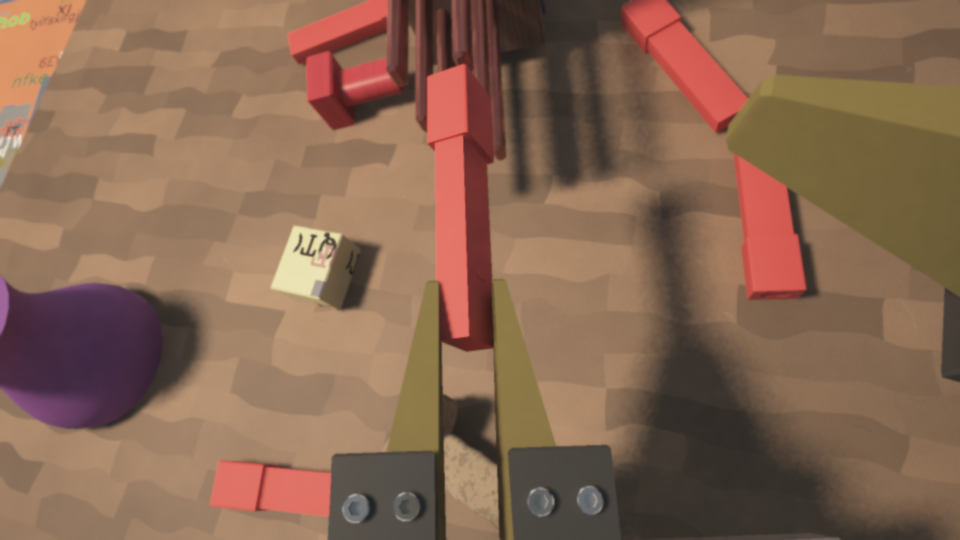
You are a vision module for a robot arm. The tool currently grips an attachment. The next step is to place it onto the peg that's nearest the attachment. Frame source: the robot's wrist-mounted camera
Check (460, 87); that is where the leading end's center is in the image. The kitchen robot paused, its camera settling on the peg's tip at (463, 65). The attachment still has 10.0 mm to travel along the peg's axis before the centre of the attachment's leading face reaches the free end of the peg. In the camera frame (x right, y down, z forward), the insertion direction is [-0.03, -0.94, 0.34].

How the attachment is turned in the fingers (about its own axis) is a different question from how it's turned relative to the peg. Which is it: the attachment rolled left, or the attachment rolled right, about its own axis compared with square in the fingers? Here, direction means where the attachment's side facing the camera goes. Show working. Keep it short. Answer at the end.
Across its leading end, its midline runs from (441, 94) to (479, 81)
Square in the fingers, that would run from (438, 88) to (481, 87)
So it's rolled about 26° left
Final answer: left
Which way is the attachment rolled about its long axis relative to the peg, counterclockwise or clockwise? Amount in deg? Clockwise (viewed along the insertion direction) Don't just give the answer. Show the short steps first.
Across its leading end, its midline runs from (441, 94) to (479, 81)
Matched to the peg, that would run from (439, 91) to (480, 84)
So it's rolled about 11° counterclockwise
Final answer: counterclockwise, 11°
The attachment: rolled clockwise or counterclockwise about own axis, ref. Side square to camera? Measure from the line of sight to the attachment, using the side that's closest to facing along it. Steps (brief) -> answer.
Across its leading end, its midline runs from (441, 94) to (479, 81)
Square to the camera, that would run from (438, 88) to (481, 87)
So it's rolled about 25° counterclockwise
Final answer: counterclockwise
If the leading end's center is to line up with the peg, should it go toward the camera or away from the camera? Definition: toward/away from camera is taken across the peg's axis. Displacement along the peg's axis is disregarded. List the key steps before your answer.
Leading end at (460, 87), peg at (463, 65)
Gap along the axis ≈ 10.0 mm
Pushed straight on, it lands at (459, 55)
Its miss has a component of 10.7 px toward the camera
Scale that way ≈ 2.62 px/mm
Offset = 10.7 / 2.62 = 4.1 mm
Final answer: away
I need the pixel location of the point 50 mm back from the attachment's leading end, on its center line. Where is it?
(465, 276)
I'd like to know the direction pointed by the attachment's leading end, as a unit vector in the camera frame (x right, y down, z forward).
[-0.03, -0.94, 0.34]
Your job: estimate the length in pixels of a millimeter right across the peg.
3.8
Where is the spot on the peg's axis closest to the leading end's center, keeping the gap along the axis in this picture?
(464, 97)
